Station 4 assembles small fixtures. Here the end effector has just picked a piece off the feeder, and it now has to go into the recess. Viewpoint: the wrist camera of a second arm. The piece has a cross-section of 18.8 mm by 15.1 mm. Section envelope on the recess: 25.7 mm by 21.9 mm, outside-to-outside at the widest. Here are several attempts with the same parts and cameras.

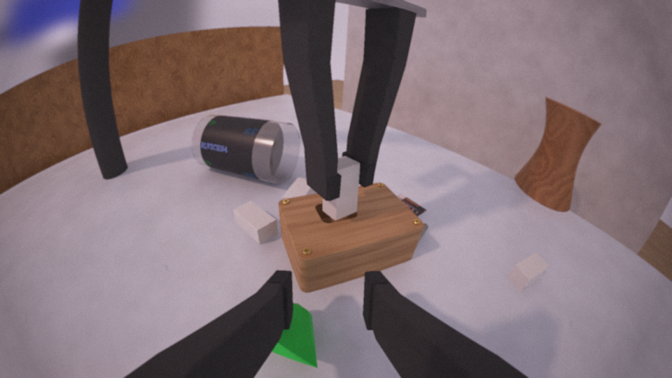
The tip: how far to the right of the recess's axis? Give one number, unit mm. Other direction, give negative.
2.5

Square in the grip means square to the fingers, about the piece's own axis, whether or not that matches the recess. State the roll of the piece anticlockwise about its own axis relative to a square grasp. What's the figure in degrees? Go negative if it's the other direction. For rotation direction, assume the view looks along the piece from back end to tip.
0

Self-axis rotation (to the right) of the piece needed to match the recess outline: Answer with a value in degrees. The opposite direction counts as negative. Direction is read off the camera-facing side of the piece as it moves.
-15

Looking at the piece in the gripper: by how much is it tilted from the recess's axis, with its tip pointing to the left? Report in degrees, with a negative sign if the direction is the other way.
-3

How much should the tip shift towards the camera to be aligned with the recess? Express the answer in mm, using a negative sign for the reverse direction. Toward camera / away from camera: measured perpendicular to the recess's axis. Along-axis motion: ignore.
-1.1

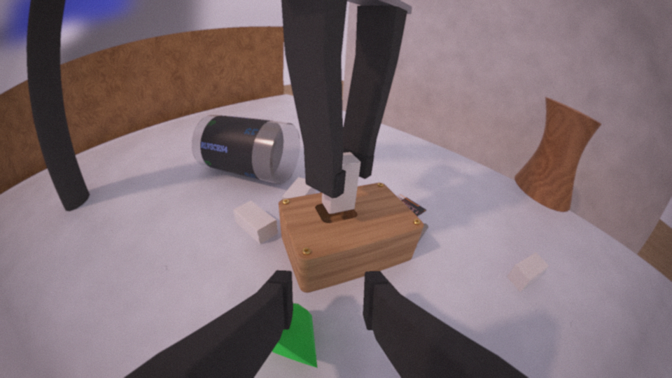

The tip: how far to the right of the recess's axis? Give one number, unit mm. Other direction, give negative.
1.0

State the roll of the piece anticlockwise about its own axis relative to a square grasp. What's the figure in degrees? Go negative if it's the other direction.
-28

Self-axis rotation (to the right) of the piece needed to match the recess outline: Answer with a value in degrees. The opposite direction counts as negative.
0

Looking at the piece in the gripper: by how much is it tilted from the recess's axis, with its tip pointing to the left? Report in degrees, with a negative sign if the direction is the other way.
0

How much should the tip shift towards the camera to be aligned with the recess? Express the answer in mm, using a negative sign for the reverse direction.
2.3

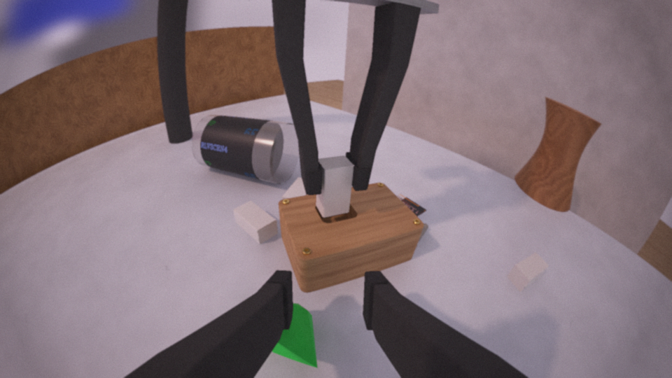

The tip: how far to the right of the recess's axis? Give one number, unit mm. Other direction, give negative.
-2.7

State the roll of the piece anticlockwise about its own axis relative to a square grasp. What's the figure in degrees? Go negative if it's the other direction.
8

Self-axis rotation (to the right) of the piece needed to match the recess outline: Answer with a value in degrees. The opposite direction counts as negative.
0

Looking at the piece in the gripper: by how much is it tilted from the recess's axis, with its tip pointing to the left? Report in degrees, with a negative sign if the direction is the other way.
0

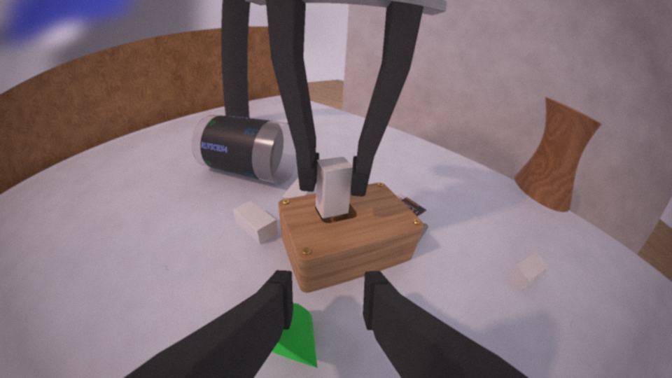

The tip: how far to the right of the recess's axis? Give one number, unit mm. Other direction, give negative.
-3.0

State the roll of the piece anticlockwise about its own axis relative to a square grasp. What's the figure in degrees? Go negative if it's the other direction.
27

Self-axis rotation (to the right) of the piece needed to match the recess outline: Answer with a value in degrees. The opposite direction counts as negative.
0

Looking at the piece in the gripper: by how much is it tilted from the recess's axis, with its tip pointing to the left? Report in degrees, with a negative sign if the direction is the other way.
0

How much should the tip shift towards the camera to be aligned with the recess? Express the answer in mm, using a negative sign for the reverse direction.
0.4

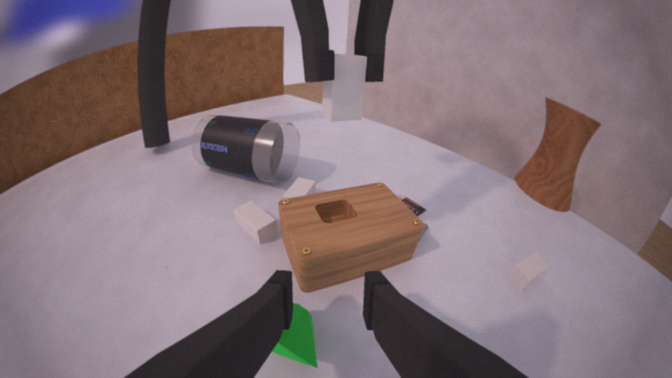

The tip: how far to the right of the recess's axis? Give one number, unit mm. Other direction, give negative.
-1.0

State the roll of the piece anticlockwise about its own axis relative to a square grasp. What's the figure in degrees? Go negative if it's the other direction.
0

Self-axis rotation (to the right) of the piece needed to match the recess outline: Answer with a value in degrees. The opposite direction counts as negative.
1

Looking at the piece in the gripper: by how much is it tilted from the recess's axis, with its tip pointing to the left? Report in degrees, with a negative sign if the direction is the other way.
0

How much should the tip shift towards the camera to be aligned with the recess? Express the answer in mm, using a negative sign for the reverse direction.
1.9
